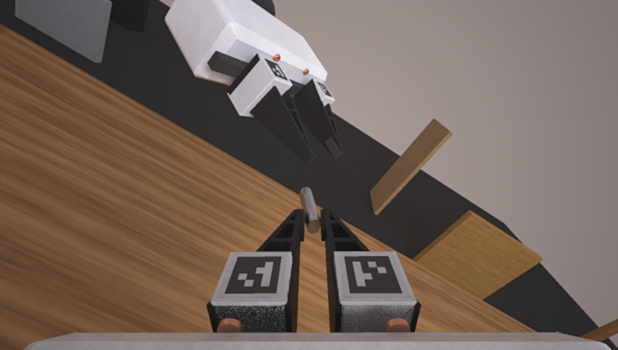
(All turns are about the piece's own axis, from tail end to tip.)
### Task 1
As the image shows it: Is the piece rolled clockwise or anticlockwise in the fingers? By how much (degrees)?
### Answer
18.4° clockwise
